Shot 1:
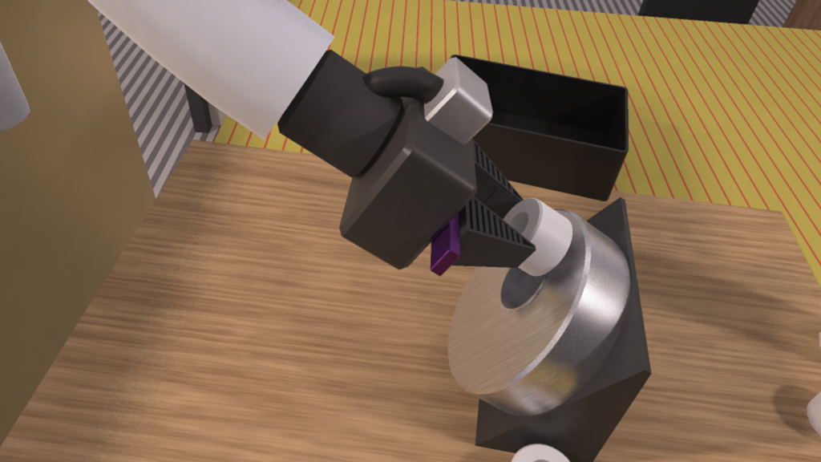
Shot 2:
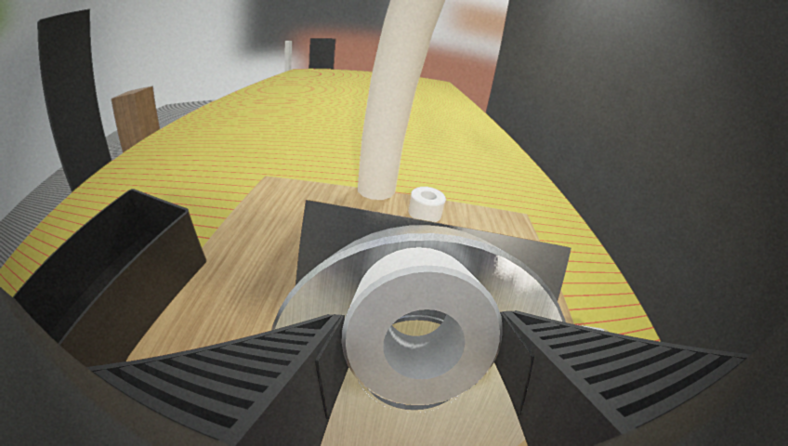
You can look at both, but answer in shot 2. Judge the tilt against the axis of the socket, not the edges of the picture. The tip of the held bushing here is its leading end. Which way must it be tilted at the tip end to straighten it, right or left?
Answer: right
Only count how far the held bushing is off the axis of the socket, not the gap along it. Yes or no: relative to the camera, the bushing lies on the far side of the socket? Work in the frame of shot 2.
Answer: No
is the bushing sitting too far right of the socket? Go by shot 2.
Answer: yes
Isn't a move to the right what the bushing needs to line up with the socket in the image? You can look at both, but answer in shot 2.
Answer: No
